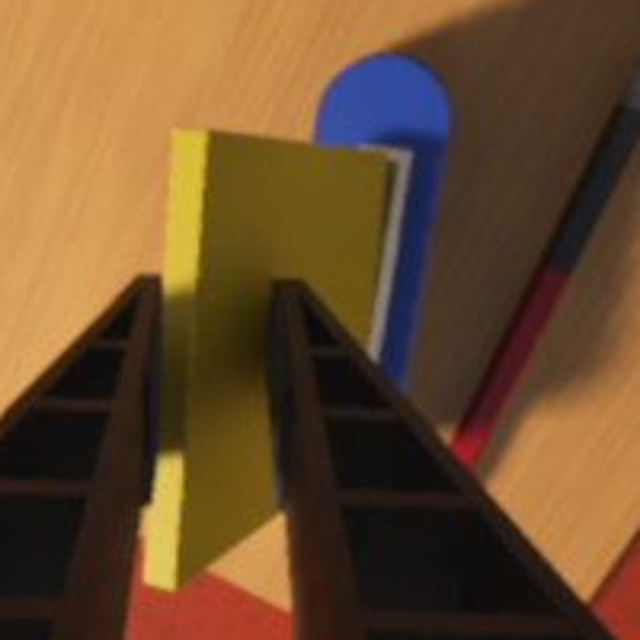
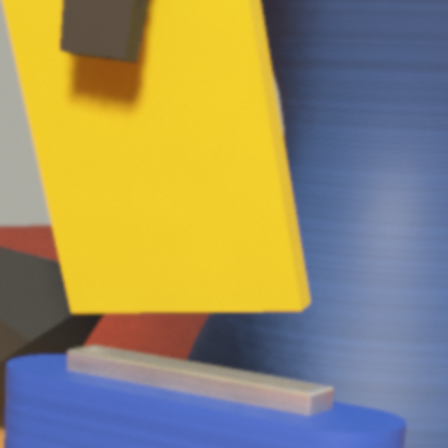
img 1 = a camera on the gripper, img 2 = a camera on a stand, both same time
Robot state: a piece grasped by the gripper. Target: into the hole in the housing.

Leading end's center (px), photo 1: (360, 307)
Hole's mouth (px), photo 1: (360, 306)
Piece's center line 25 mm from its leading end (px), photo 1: (312, 322)
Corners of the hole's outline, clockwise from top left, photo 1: (369, 157), (399, 161), (352, 443), (325, 438)
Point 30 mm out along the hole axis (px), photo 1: (351, 352)
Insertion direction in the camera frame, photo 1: [0.18, -0.29, 0.94]
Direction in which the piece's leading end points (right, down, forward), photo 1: [0.42, -0.13, 0.90]
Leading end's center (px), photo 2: (185, 308)
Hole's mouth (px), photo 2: (194, 367)
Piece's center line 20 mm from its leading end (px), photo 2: (167, 215)
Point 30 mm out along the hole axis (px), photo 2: (202, 220)
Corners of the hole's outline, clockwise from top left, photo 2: (80, 350), (95, 347), (319, 386), (306, 390)
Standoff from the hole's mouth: 11.8 mm
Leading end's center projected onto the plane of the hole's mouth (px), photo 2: (182, 365)
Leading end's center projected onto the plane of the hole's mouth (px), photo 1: (363, 291)

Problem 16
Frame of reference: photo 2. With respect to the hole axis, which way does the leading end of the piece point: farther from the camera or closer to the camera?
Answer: Farther

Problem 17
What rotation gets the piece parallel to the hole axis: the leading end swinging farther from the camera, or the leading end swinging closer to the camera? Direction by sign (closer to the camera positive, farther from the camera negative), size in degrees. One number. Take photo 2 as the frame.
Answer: 10

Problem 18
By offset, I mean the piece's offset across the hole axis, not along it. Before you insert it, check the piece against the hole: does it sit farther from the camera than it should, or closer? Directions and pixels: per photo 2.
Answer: Farther

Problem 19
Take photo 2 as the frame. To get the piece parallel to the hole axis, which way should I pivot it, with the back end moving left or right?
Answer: Right

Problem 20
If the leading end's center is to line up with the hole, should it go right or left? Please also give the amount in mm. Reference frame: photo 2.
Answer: 2.4 mm right

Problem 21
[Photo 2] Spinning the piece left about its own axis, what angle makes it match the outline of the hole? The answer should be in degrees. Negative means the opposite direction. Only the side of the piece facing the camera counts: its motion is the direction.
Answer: 4

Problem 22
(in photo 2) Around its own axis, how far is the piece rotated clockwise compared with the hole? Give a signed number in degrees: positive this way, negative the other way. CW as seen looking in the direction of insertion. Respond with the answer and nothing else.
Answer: -4
